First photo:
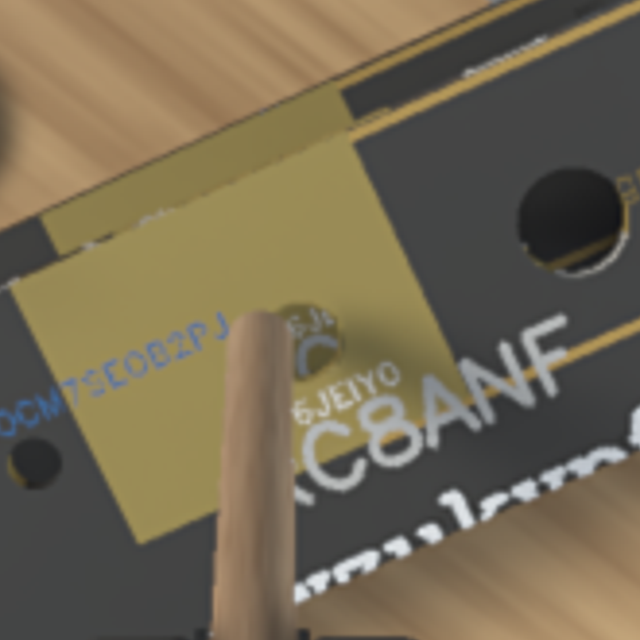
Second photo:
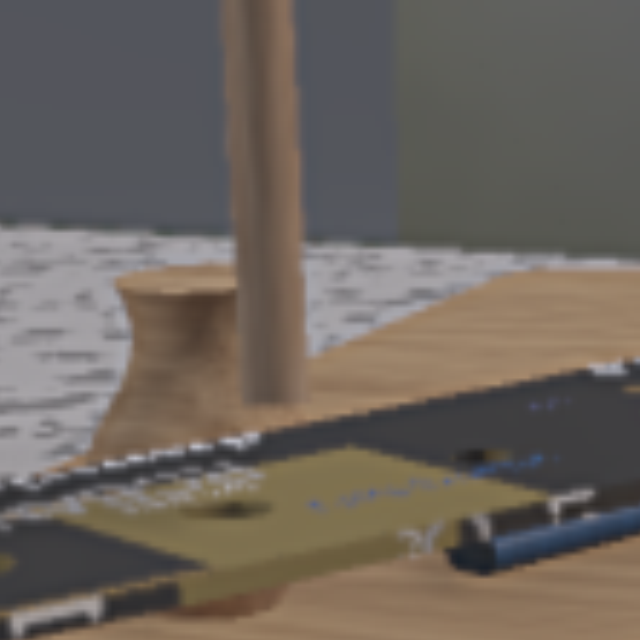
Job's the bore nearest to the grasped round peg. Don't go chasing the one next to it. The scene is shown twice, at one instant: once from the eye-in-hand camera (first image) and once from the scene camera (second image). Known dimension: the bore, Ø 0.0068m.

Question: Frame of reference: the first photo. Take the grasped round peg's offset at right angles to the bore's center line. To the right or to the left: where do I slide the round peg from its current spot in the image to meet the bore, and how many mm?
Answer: To the right, 3.4 mm
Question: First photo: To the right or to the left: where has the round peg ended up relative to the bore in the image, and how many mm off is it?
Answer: To the left, 3.4 mm
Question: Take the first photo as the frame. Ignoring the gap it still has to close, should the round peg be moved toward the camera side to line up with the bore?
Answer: No
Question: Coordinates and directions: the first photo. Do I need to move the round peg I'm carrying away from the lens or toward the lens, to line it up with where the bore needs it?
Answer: I need to move it away from the lens.
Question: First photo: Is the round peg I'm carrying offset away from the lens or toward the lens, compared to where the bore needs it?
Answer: It's offset toward the lens.
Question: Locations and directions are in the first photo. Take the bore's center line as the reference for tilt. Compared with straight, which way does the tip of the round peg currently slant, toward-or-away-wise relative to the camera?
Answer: Toward the camera
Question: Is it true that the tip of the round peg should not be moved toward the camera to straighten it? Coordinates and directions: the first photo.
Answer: Yes
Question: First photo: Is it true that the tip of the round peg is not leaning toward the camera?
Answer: No
